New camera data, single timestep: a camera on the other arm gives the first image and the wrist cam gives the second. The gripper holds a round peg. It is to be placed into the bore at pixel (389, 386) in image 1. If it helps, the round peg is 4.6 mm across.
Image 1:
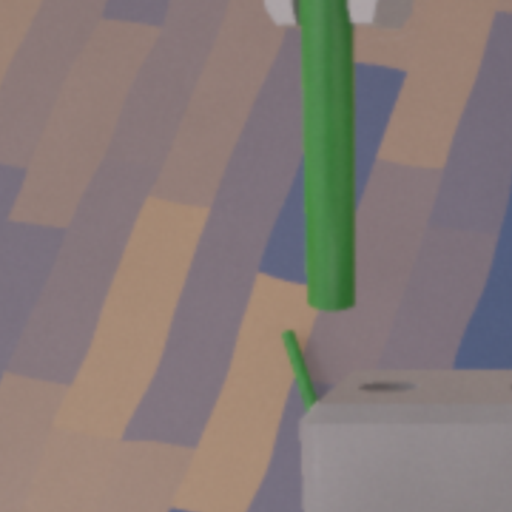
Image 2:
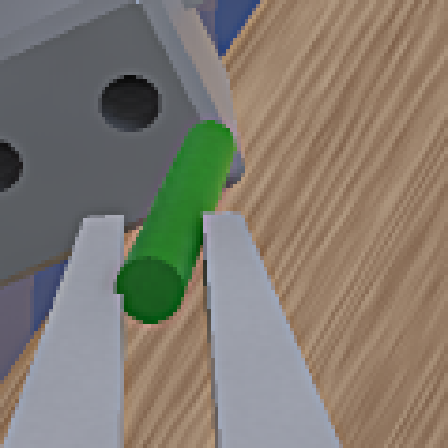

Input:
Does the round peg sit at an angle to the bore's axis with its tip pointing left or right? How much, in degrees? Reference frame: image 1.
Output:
Left, 1.4°
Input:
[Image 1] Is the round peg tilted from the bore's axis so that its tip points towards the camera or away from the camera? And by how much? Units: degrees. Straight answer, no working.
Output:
Away, 14.5°
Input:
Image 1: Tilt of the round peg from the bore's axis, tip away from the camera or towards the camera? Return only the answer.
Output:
Away
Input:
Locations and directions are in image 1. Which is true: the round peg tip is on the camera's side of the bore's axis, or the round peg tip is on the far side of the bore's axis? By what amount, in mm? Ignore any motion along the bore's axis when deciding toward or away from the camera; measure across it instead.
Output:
Far side, 5 mm
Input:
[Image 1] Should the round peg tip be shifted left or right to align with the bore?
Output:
Right
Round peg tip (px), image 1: (331, 302)
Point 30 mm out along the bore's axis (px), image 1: (379, 53)
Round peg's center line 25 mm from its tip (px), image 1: (327, 30)
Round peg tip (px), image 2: (210, 146)
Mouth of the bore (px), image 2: (130, 103)
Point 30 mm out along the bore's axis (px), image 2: (137, 268)
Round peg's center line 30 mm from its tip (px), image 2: (165, 253)
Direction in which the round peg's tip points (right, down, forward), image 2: [0.11, -0.21, 0.97]
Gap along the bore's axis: 7 mm
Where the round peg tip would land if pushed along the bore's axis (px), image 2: (205, 111)
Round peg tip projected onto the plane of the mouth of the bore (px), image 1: (334, 380)
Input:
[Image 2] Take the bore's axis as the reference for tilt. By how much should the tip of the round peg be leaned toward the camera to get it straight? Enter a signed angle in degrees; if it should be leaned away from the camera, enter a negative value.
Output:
11.9°
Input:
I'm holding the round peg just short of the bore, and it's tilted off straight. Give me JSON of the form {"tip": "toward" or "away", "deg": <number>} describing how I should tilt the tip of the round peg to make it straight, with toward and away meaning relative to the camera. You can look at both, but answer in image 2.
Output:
{"tip": "toward", "deg": 11.9}
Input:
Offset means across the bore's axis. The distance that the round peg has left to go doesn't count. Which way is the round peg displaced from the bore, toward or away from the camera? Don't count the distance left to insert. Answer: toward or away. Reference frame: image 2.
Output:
away
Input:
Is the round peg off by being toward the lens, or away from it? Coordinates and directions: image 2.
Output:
Away from the lens, 1 mm.
